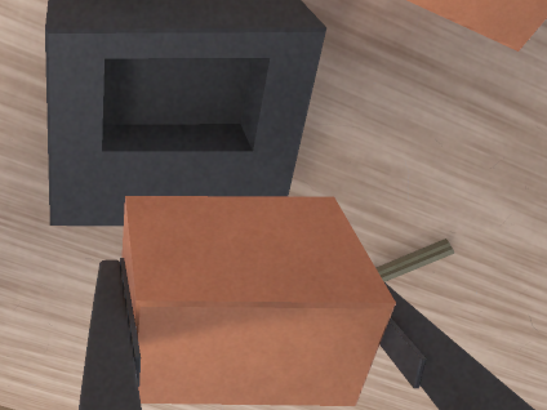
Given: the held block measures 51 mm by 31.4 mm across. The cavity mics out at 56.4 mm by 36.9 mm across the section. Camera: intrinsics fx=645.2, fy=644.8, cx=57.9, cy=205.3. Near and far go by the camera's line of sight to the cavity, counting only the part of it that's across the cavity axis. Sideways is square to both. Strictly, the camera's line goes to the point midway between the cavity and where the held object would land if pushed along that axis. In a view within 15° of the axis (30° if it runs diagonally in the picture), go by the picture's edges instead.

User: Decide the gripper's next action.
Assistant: It's lined up and straight, so guide it straight in.

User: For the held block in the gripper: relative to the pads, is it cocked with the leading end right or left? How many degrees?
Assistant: 0°

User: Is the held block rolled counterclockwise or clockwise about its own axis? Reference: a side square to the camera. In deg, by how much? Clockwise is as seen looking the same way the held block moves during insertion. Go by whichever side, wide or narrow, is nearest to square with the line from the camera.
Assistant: clockwise, 20°

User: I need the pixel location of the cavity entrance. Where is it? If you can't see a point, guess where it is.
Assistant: (181, 107)

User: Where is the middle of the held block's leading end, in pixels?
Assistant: (220, 244)

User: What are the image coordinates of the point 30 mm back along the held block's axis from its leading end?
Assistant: (244, 328)

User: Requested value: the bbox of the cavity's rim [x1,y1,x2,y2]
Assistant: [101, 57, 270, 151]

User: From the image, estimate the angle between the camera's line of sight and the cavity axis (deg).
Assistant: 28°

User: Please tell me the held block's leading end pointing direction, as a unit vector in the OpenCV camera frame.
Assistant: [0.03, -0.57, 0.82]

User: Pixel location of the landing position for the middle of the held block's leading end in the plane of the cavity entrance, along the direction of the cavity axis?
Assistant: (180, 110)

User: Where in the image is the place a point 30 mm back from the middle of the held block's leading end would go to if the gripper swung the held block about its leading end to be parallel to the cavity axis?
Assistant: (245, 328)
